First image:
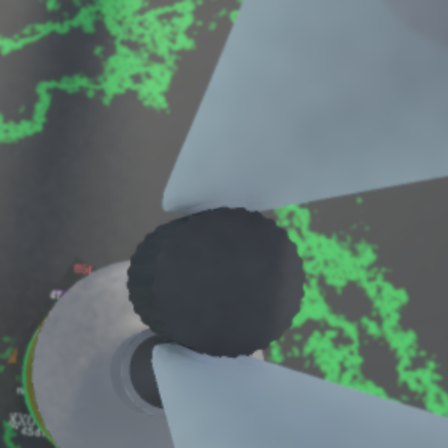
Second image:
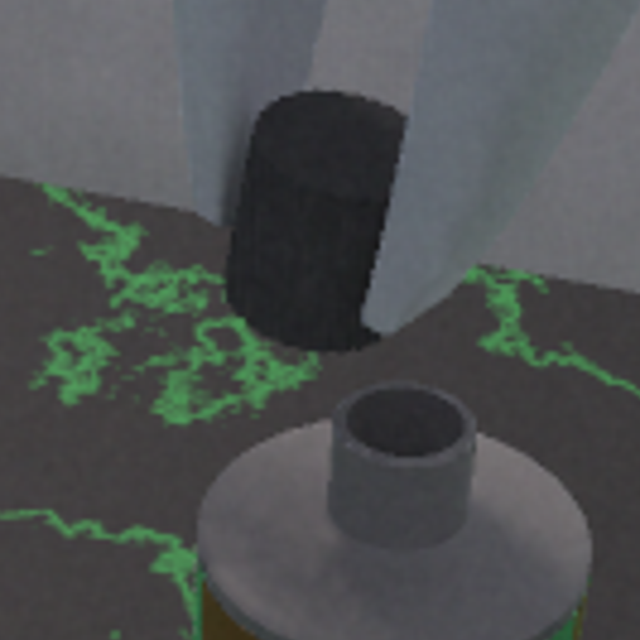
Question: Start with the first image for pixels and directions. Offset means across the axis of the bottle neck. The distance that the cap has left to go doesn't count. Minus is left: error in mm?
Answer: 2.0 mm
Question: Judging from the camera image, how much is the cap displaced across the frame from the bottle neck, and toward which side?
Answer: 2.0 mm toward the right
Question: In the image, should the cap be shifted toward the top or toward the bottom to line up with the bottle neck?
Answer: Toward the bottom
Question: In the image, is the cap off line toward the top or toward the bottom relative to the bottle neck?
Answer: Toward the top
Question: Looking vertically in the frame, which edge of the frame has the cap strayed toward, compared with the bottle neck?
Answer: The top edge
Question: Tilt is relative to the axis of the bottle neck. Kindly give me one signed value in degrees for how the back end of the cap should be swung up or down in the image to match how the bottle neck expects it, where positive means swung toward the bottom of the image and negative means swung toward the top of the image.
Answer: -9.7°
